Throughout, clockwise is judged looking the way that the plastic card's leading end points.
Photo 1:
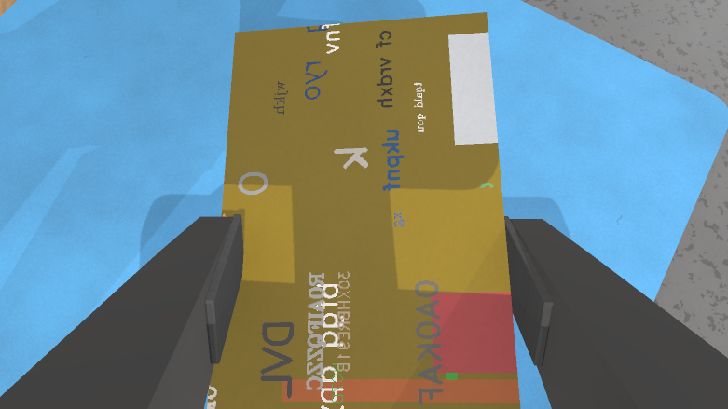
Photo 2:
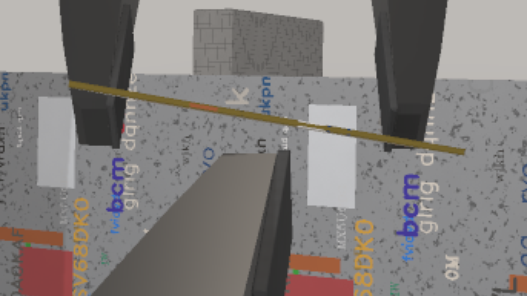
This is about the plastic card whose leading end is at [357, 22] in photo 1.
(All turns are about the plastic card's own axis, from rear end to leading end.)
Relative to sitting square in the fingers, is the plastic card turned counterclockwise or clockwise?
Counterclockwise
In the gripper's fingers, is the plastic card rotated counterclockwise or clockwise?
Counterclockwise
